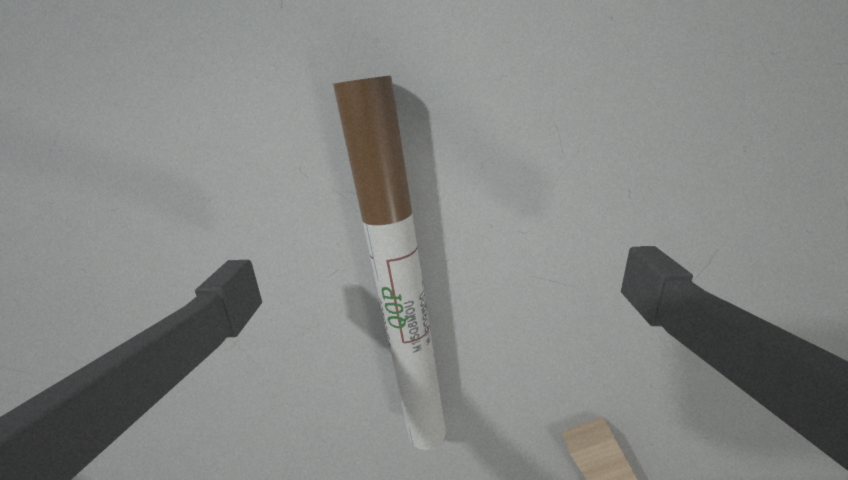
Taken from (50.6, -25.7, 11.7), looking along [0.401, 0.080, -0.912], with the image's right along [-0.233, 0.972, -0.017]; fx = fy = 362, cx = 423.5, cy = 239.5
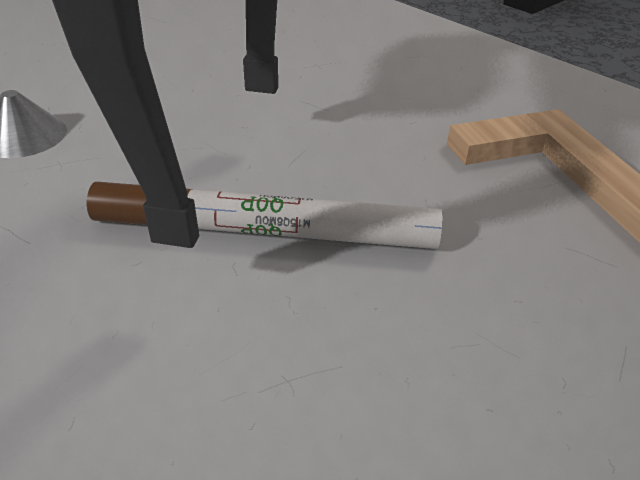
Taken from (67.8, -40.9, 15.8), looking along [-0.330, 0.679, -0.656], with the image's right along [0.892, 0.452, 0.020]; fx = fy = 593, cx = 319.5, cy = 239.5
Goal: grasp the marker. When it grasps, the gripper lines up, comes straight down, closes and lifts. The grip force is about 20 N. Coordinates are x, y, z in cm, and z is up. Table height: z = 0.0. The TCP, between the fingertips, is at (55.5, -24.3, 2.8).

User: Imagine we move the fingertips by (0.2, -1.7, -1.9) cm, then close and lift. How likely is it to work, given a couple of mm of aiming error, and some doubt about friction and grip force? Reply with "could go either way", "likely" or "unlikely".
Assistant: could go either way

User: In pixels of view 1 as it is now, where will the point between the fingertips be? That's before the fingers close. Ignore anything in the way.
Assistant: (386, 241)

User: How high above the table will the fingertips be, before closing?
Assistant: 0.8 cm

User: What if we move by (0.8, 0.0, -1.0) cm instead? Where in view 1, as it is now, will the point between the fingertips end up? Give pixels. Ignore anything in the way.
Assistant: (430, 281)

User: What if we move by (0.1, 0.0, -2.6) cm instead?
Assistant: (435, 242)

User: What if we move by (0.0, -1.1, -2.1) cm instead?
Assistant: (405, 237)

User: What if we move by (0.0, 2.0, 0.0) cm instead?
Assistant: (506, 291)
